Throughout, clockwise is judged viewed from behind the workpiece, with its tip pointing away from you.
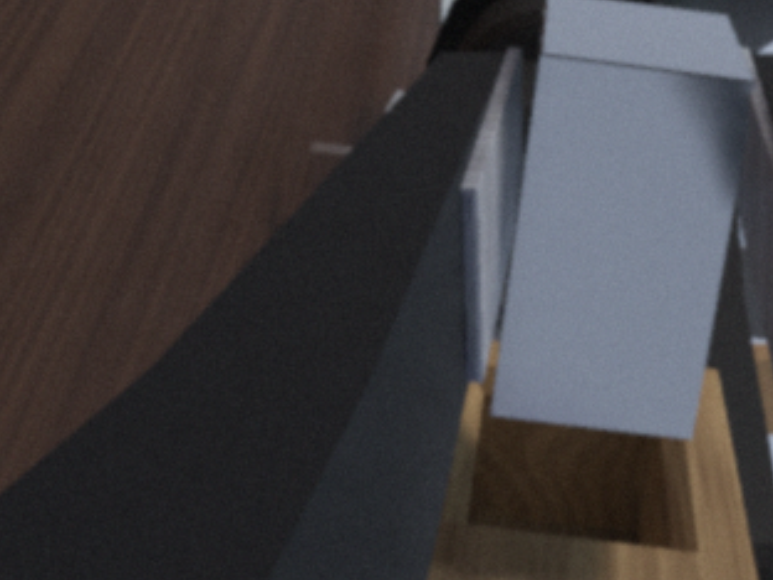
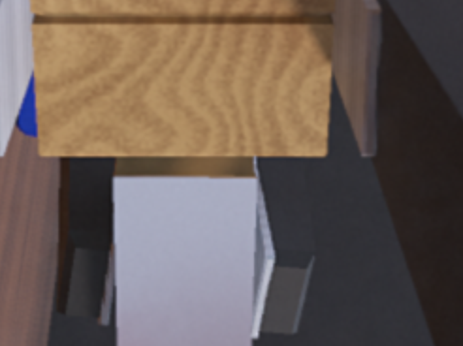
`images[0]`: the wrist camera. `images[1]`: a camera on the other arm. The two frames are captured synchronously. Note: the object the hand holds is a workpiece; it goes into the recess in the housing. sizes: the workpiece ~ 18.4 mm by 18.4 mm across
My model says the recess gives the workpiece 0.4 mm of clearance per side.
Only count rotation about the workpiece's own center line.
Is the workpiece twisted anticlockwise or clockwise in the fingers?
Anticlockwise
